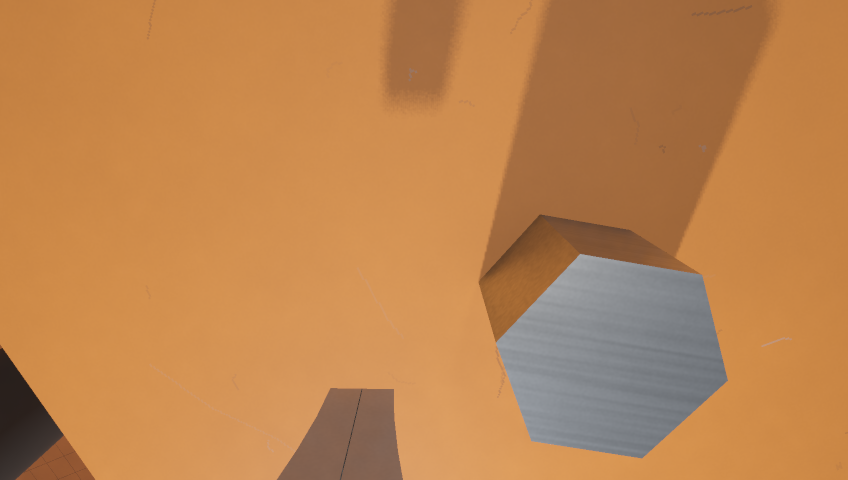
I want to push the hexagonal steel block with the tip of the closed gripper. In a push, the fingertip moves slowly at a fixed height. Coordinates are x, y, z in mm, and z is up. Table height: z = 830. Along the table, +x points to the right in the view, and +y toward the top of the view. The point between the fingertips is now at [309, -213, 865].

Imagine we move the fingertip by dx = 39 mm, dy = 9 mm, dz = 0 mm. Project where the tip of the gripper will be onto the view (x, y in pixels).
[537, 364]

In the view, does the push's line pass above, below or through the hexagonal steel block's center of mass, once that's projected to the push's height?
Through it

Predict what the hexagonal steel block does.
It slides along with almost no turn.

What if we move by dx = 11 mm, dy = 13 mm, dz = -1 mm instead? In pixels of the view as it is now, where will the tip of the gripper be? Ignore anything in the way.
[411, 345]
